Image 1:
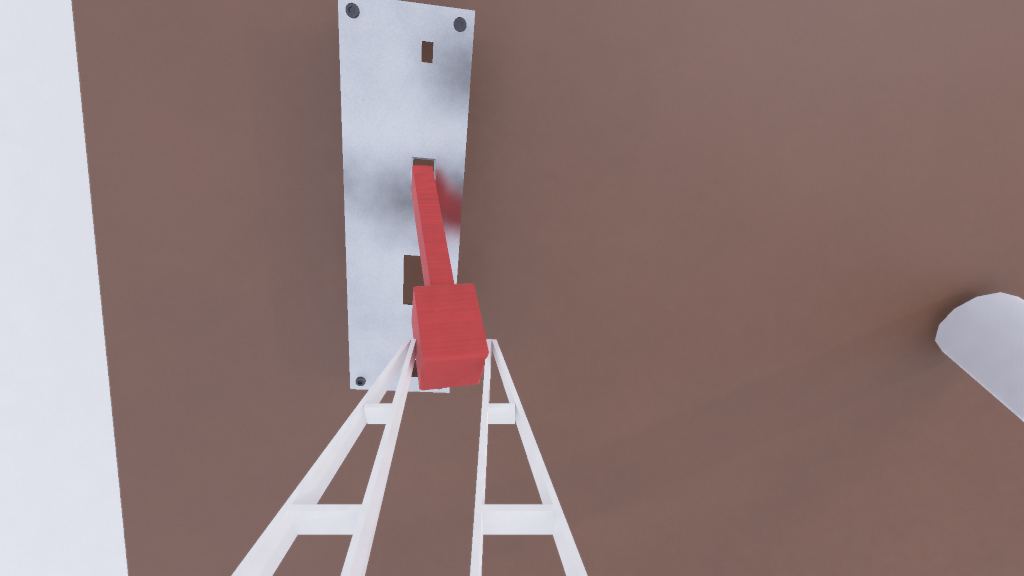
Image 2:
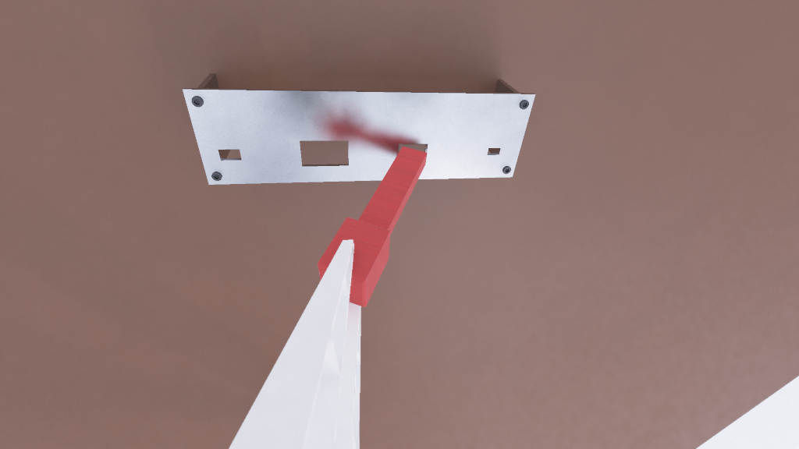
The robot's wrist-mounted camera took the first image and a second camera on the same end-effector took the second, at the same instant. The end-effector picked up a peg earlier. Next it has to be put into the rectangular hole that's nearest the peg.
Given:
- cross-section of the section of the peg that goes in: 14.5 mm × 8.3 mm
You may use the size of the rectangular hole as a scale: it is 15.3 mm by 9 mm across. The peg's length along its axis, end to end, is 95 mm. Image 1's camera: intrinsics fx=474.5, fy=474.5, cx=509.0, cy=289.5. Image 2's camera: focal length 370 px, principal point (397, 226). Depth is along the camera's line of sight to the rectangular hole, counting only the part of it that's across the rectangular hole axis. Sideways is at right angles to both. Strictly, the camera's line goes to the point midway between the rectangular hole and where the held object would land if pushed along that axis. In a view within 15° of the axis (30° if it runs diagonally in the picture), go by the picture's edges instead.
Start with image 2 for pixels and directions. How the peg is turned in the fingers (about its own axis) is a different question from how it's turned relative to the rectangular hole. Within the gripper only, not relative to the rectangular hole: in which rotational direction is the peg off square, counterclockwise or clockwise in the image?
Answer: Clockwise

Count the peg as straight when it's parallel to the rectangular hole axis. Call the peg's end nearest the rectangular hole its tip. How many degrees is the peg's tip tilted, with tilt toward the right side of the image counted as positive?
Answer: 31°
